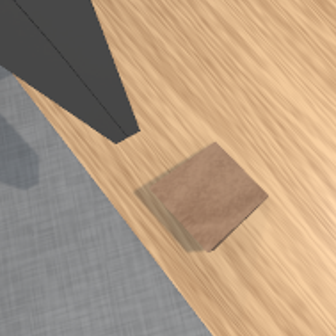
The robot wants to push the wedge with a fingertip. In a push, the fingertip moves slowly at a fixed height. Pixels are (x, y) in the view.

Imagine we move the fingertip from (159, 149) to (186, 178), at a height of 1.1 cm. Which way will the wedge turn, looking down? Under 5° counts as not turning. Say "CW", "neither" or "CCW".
neither
